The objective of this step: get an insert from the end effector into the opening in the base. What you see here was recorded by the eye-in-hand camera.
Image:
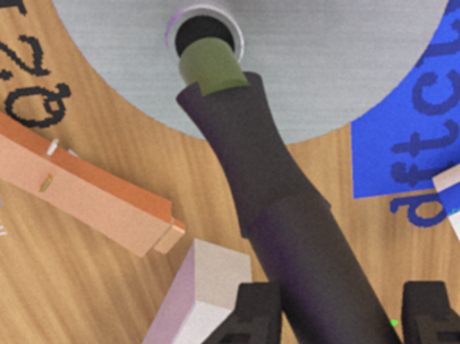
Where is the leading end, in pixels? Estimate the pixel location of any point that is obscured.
[204, 60]
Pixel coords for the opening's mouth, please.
[205, 45]
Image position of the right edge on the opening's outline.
[234, 47]
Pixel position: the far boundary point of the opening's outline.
[205, 73]
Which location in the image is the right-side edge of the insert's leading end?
[230, 54]
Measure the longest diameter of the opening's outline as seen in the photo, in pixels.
60 px
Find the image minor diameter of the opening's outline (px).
55 px
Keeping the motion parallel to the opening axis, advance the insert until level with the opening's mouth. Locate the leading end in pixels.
[204, 45]
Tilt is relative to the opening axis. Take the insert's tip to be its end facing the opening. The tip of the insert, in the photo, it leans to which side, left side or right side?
left
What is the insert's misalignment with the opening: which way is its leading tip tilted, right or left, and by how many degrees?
Left, 21 degrees
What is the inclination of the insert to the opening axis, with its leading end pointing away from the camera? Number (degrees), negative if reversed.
-18
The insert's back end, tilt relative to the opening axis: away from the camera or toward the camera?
away
